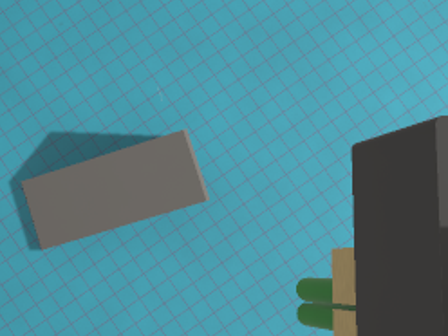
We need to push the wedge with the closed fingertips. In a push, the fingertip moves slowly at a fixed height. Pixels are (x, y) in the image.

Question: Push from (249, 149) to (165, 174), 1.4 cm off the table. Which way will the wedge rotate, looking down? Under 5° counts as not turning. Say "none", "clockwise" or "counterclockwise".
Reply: none
